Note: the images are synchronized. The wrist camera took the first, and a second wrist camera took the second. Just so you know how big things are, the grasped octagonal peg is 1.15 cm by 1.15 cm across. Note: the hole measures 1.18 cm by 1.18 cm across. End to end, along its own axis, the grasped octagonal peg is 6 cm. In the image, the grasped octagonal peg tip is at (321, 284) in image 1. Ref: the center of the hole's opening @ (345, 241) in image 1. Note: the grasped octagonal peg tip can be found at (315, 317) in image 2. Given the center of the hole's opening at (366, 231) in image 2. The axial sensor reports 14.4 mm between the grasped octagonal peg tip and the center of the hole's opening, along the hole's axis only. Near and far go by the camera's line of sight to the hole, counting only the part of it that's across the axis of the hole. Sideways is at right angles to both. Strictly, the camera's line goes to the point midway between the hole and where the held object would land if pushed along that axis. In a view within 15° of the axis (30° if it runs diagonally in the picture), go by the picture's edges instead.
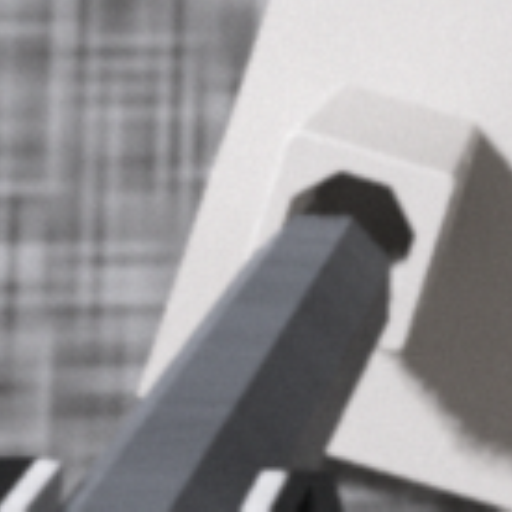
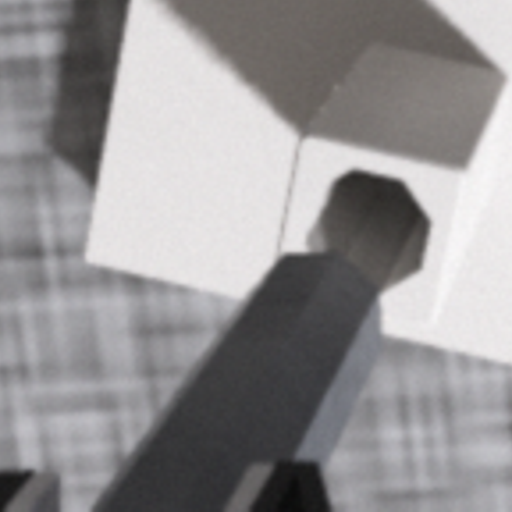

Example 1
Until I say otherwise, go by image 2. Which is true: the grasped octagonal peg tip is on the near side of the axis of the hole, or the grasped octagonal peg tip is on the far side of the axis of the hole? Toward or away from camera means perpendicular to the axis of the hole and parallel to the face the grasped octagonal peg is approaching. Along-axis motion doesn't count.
Far side
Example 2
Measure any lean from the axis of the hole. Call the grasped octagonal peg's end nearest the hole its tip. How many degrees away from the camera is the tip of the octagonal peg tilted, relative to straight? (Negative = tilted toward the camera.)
7°
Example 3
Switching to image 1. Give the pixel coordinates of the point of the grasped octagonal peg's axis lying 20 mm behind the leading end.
(249, 403)
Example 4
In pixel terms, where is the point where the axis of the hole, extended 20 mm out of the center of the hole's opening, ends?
(300, 313)
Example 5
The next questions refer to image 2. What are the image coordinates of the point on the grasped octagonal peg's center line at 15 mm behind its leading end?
(265, 402)
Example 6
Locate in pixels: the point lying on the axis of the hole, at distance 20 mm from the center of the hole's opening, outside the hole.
(301, 348)
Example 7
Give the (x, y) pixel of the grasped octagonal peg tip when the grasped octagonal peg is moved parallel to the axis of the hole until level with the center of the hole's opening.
(361, 236)
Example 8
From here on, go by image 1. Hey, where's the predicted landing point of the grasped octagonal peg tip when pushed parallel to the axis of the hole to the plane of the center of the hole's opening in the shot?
(351, 236)
